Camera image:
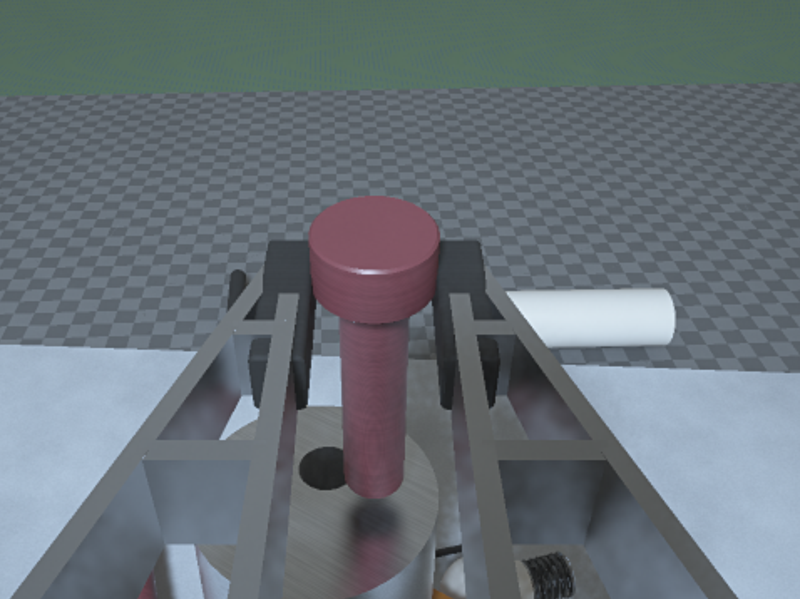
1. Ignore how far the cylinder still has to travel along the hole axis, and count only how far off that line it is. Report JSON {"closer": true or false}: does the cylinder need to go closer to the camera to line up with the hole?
{"closer": false}
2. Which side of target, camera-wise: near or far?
Near.
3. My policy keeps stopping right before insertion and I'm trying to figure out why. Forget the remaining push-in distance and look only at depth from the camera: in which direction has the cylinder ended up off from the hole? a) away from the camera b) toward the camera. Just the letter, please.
b
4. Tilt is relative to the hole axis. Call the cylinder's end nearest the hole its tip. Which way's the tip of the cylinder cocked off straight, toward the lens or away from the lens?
Away
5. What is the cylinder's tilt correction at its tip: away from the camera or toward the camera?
The tip needs 4.7° toward the camera.
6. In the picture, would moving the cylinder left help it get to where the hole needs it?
Yes
